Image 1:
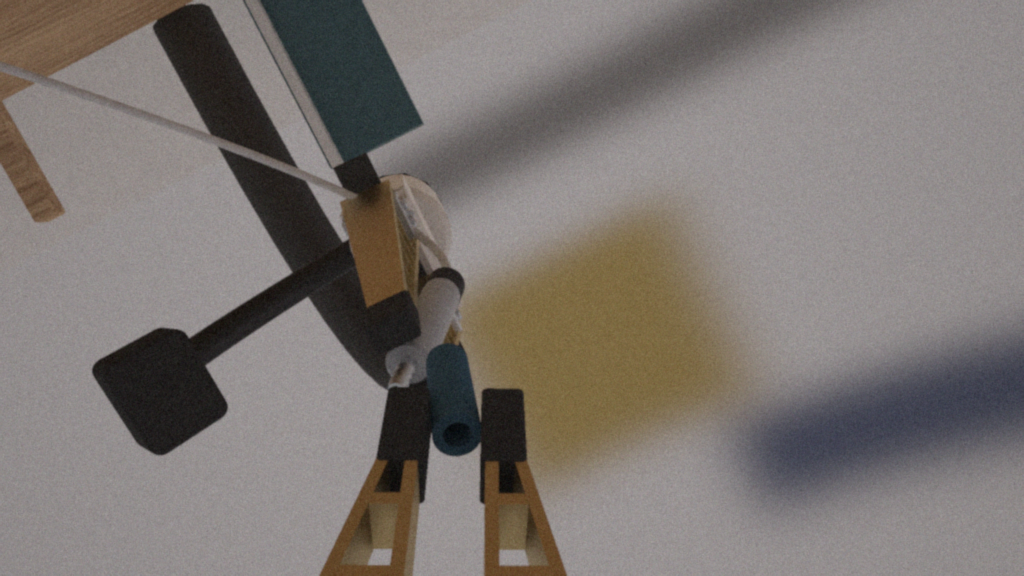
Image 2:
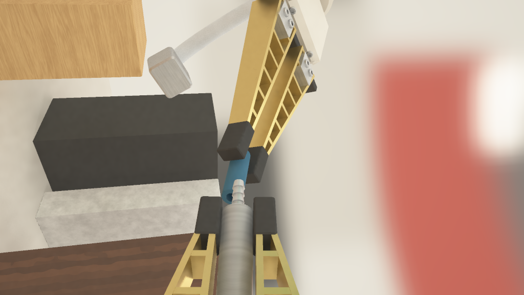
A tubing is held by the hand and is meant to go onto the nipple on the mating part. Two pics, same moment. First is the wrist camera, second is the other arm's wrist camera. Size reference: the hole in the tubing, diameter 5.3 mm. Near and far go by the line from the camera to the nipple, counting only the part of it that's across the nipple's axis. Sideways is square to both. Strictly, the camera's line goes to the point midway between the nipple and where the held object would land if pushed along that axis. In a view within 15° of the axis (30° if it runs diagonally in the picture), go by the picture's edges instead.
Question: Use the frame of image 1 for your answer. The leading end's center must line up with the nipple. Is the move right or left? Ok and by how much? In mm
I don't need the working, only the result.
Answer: Left, 8.1 mm

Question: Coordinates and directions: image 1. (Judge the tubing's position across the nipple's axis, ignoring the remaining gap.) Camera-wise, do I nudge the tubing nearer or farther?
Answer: farther

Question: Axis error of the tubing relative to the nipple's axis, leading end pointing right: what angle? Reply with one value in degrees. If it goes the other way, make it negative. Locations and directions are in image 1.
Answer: -12

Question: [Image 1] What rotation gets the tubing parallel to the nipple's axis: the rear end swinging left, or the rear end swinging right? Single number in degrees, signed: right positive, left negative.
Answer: -12

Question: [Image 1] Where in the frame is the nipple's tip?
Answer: (395, 390)

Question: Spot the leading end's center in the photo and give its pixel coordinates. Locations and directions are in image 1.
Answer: (446, 361)

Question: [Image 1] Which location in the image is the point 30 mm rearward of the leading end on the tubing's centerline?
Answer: (457, 434)

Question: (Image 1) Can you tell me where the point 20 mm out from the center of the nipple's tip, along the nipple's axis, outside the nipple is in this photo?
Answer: (373, 436)

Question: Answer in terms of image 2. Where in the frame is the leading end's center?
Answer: (231, 197)

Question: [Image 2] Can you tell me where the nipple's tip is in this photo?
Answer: (238, 182)

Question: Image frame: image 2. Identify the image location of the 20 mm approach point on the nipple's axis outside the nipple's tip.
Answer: (240, 144)

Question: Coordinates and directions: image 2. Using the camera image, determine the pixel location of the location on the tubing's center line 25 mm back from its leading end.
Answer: (239, 161)

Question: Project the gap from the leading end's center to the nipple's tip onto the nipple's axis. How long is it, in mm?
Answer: 2.6 mm

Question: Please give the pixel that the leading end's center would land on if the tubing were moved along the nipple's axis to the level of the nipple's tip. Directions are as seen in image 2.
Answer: (231, 202)

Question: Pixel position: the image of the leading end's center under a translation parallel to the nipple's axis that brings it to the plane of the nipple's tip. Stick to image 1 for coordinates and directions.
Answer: (448, 356)
